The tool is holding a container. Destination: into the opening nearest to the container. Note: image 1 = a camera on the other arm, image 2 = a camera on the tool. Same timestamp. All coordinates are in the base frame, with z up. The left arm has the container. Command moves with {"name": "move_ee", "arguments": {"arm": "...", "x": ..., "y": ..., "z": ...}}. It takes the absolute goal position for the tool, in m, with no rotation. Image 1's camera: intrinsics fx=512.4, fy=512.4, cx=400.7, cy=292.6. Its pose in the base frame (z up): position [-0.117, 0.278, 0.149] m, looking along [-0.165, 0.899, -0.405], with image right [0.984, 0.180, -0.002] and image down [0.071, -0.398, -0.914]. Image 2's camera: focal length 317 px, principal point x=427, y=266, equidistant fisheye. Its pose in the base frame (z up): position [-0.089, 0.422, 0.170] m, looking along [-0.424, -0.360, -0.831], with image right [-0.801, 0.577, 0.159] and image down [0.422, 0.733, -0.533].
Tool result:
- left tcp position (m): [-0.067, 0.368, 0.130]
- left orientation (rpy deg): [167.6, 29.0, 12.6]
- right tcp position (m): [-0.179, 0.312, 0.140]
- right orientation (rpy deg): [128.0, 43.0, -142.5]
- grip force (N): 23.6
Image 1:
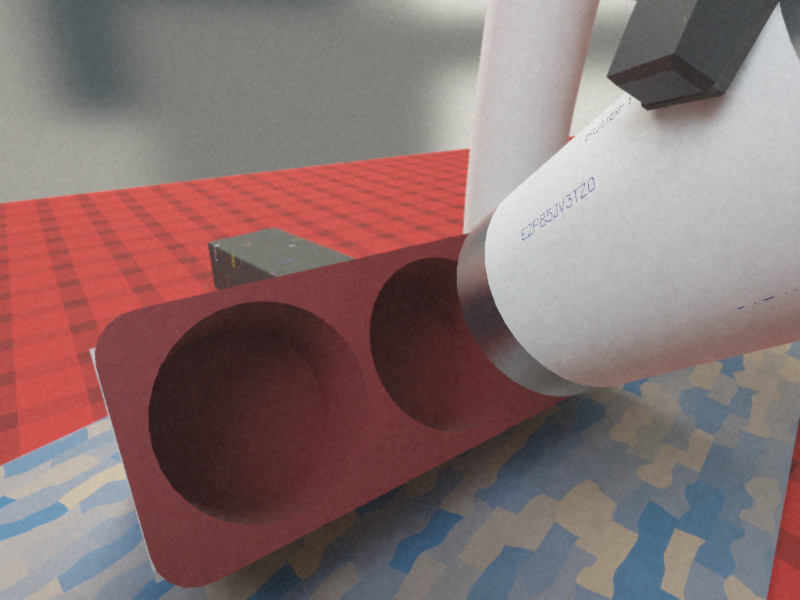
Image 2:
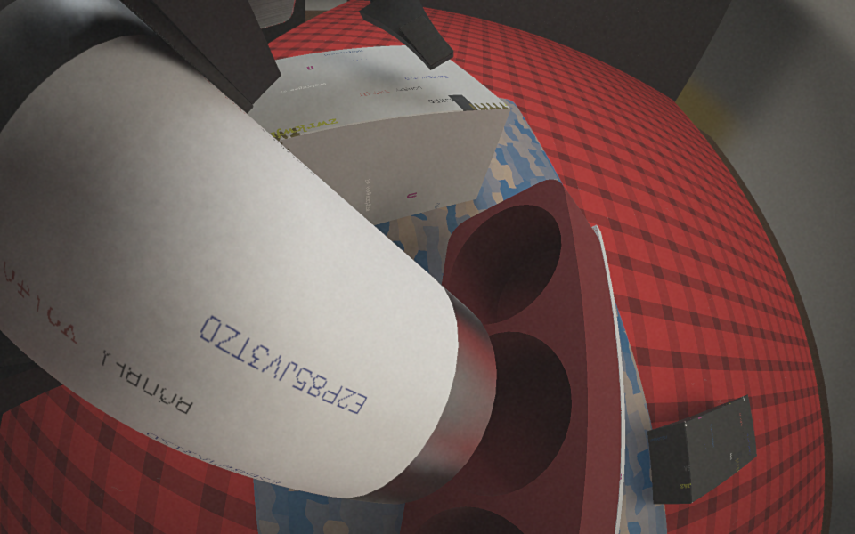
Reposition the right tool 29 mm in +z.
{"name": "move_ee", "arguments": {"arm": "right", "x": -0.179, "y": 0.312, "z": 0.169}}

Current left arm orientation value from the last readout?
[167.6, 29.0, 12.6]
